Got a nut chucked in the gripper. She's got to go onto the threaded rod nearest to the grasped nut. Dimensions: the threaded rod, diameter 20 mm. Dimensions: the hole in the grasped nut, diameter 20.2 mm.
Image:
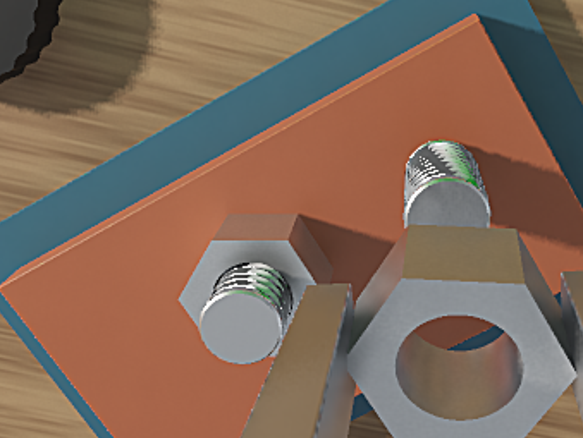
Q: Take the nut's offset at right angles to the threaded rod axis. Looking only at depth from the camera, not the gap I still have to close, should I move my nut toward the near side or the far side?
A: Toward the near side.
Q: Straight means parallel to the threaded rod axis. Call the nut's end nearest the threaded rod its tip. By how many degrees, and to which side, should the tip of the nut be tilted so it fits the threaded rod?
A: 5° to the left
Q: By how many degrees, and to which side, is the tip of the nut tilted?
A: 5° to the right
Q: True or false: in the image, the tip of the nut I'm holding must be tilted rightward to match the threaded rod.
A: False
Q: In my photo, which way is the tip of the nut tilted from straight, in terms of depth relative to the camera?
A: Toward the camera
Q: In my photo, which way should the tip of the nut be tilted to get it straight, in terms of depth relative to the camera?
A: Away from the camera
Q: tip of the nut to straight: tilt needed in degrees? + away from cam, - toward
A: +5°
